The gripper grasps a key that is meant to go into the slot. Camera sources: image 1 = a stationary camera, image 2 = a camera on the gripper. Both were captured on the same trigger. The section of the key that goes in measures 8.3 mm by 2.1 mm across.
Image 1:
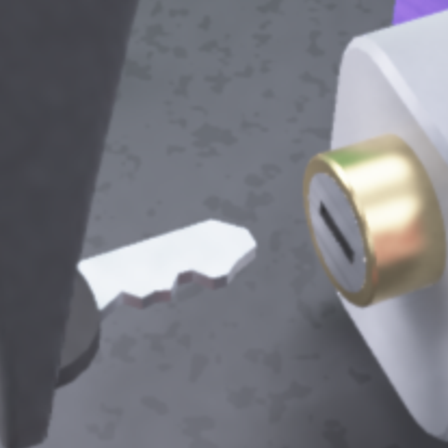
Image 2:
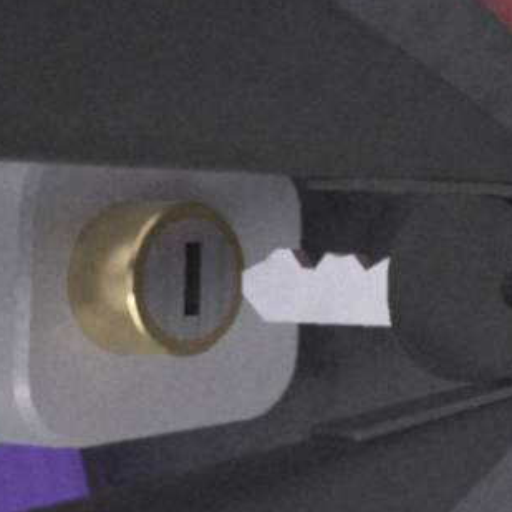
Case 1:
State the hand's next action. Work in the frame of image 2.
Turn the key 2.6° clockwise, as seen from its rear end. Shift the key 2.8 mm farther from the camera. Then slide it straight in.
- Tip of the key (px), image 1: (251, 243)
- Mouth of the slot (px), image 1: (336, 232)
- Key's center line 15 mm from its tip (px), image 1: (126, 283)
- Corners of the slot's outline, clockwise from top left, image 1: (320, 199), (355, 252), (352, 266), (319, 213)
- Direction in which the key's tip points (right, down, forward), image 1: [0.92, -0.31, 0.24]
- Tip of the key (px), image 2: (249, 282)
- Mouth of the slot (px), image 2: (192, 279)
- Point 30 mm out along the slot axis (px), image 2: (411, 283)
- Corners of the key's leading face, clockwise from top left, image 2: (243, 271), (256, 271), (256, 293), (243, 294)
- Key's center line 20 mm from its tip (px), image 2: (402, 286)
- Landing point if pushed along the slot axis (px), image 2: (173, 280)
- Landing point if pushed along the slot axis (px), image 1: (338, 215)
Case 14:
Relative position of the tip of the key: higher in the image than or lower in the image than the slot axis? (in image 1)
Higher
